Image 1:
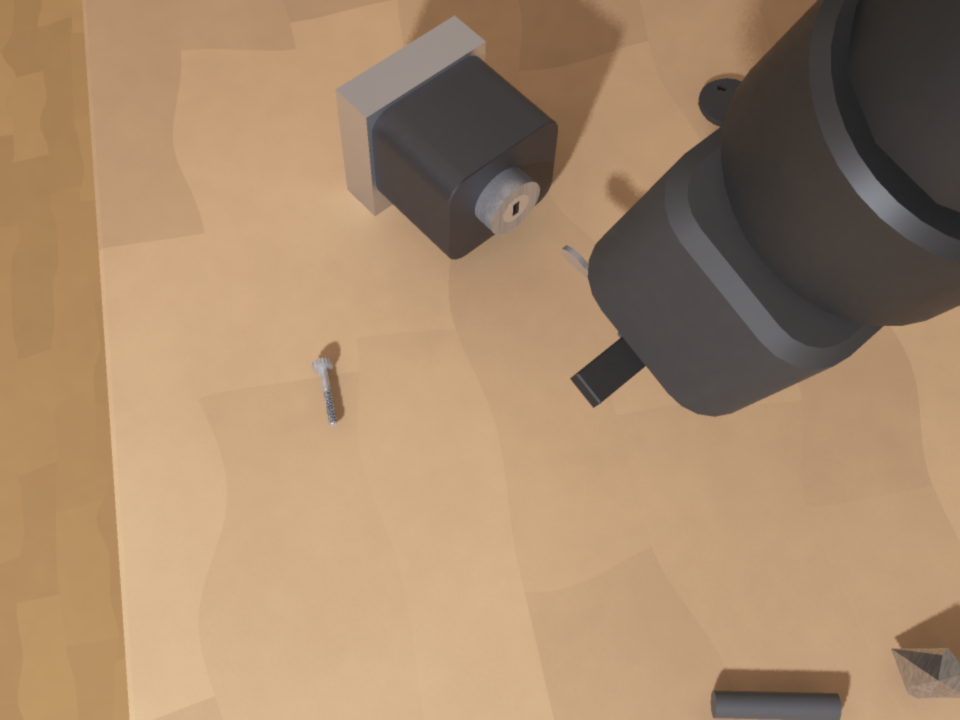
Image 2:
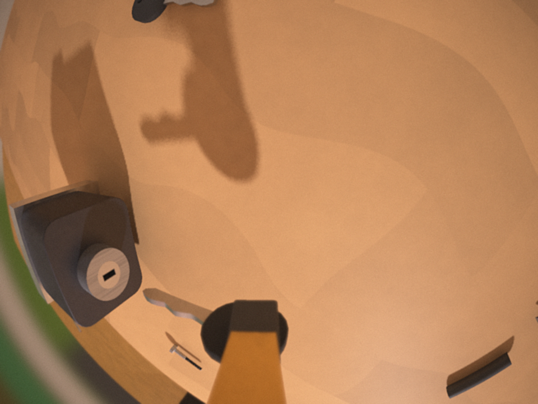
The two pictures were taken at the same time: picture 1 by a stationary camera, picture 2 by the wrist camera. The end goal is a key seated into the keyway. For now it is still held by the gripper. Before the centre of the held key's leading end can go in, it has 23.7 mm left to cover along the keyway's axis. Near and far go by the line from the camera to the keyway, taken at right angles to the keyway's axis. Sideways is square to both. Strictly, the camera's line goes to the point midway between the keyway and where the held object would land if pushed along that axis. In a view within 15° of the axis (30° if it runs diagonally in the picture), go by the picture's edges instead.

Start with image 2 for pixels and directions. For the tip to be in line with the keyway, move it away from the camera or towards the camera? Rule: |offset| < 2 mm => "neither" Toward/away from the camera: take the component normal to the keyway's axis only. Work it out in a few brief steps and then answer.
Image 2: tip at [144, 292], keyway at [109, 274]
Image 1: tip at [563, 248], keyway at [515, 208]
Let g be the gap along the axis, d the offset away from image 2's camera, and s the offset downward in image 2
s ≈ -0.3 mm
In image 2 it looks 14.2 mm out along the axis: 0.62 g + 0.78 d = 14.2
In image 1 it looks 21.6 mm out along the axis: 0.91 g + 0.08 d - 0.41 s = 21.6
Solving: g = 23.7 mm, d = -0.6 mm
Final answer: neither
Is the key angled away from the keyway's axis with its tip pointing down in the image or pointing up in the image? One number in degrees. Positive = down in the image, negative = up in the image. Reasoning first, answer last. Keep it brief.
Tip at [144, 292]
50 mm back along its center line: [279, 342]
If it were straight, that would be at [280, 339]
The difference has a component of 2.8 px down in the image
At about 3.56 px/mm, that's 2.8 / 3.56 = 0.8 mm
Its rear end leans asin(0.8 / 50) = 1° that way, so its tip points up in the image
Final answer: -1
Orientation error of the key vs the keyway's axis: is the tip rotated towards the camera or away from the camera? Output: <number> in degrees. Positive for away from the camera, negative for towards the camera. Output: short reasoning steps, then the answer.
Tip at [144, 292]
50 mm back along its center line: [279, 342]
If it were straight, that would be at [280, 339]
The difference has a component of 0.1 px towards the camera
At about 0.63 px/mm, that's 0.1 / 0.63 = 0.2 mm
Its rear end leans asin(0.2 / 50) = 0° that way
Final answer: 0
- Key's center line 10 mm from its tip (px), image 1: [583, 266]
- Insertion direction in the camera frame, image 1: [-0.66, -0.65, 0.36]
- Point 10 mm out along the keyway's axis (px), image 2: [123, 282]
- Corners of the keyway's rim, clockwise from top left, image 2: [102, 275], [114, 268], [116, 274], [104, 281]
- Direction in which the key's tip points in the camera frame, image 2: [-0.93, -0.12, 0.34]
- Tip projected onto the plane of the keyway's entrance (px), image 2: [108, 273]
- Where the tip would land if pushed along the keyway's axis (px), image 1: [517, 206]
